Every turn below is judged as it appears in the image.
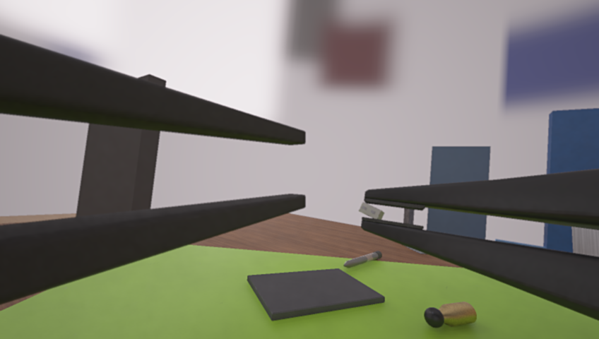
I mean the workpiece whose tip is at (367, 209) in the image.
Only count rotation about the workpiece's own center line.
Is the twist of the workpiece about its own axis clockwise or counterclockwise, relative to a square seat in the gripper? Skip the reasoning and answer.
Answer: clockwise
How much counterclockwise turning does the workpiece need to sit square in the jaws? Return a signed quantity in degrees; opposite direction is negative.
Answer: 18
